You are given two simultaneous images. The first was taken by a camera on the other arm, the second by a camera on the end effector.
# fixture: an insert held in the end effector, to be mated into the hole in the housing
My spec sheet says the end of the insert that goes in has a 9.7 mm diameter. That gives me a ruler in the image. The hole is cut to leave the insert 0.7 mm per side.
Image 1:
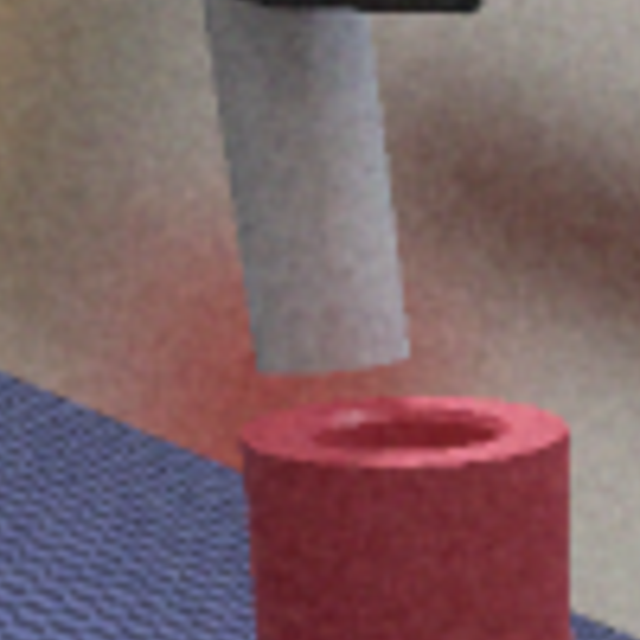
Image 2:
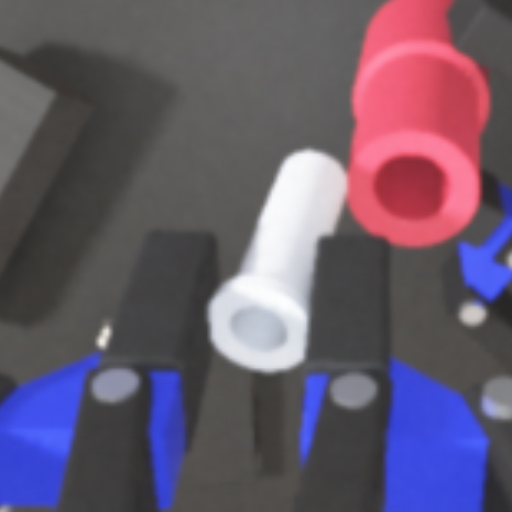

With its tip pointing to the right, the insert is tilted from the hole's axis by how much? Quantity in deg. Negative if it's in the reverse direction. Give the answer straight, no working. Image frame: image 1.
4
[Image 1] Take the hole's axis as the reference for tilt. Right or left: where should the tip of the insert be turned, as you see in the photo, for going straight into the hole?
left
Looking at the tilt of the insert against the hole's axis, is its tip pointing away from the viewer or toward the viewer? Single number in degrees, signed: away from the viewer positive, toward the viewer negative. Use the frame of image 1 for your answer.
-3
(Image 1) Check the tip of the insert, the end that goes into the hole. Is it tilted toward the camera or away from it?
Toward the camera
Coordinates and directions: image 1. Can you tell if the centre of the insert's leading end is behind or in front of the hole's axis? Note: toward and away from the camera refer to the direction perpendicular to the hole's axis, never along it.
Behind
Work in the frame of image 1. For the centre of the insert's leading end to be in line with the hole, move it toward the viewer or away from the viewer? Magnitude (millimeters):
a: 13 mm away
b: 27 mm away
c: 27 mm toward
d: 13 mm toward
d
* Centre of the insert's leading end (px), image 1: (333, 362)
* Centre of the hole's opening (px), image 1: (405, 428)
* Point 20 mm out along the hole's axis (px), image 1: (388, 59)
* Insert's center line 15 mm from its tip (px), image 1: (299, 109)
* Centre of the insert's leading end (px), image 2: (314, 181)
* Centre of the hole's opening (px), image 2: (411, 190)
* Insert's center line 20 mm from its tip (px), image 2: (282, 266)
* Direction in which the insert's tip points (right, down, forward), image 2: [0.17, -0.60, 0.79]
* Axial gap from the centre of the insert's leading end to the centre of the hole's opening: 2 mm
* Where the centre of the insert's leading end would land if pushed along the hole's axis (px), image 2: (315, 175)
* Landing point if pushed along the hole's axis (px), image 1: (335, 386)
